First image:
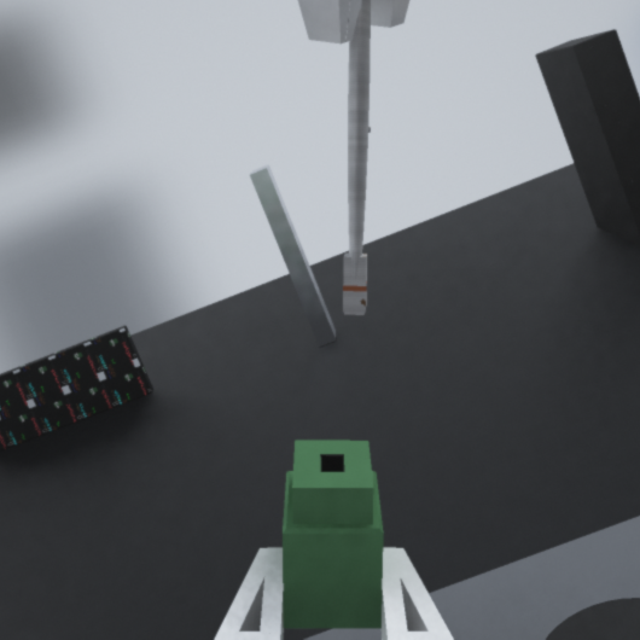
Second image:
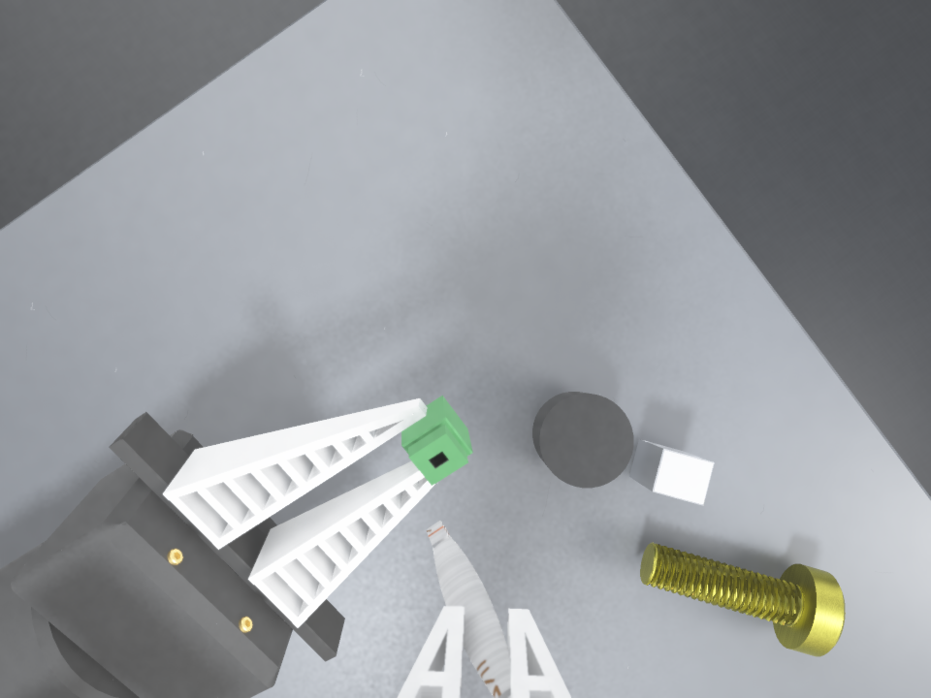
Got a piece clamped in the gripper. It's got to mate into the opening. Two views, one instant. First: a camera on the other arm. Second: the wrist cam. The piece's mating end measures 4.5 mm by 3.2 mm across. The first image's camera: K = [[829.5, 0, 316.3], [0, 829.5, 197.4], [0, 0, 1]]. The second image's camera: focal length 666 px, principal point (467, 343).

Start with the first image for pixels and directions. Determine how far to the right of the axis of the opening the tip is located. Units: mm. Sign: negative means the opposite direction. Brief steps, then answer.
Tip at (354, 312), opening at (332, 462)
Gap along the axis ≈ 27.1 mm
Pushed straight in, it lands at (352, 480)
Its miss has a component of 20.4 px to the right
Scale that way ≈ 6.5 px/mm
Offset = 20.4 / 6.5 = 3.1 mm
Answer: 3.1
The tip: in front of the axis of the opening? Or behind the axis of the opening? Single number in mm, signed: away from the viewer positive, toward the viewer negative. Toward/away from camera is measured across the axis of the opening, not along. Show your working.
The first image: tip at (354, 312), opening at (332, 462)
The second image: tip at (435, 528), opening at (438, 460)
Let g be the gap along the axis, d the offset away from the first image's camera, and s the offset to the right in the first image
s ≈ 3.1 mm
In the first image it looks 20.6 mm out along the axis: 0.85 g + 0.53 d - 0.01 s = 20.6
In the second image it looks -2.8 mm across the axis (right is positive): 0.89 d + 0.45 s = -2.8
Solving: g = 27.2 mm, d = -4.7 mm
Answer: -4.7
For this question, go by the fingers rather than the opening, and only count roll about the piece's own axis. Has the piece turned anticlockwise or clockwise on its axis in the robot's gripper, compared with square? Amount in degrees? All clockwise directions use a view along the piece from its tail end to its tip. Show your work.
Across its tip, its midline runs from (345, 311) to (364, 312)
Square in the fingers, that would run from (346, 310) to (362, 313)
So it's rolled about 32° anticlockwise
Answer: 32° anticlockwise
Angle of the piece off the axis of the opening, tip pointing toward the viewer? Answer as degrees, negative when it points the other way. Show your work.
If it were straight, the piece would be seen about 68° from end-on
It's seen about 79° from end-on
Its tail end leans 79 - 68 = 11° away from the viewer, so its tip points toward the viewer
Answer: 11
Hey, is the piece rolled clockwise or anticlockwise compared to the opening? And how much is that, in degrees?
4° clockwise
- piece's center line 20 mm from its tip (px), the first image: (357, 172)
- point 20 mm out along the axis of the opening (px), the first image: (332, 344)
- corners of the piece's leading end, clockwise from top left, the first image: (345, 309), (364, 309), (363, 315), (344, 314)
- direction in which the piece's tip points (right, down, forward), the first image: [-0.02, 1.00, 0.06]
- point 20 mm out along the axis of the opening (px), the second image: (442, 496)
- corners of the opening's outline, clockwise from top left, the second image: (428, 460), (442, 451), (448, 460), (435, 468)
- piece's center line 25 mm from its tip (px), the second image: (459, 582)
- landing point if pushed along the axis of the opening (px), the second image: (431, 475)
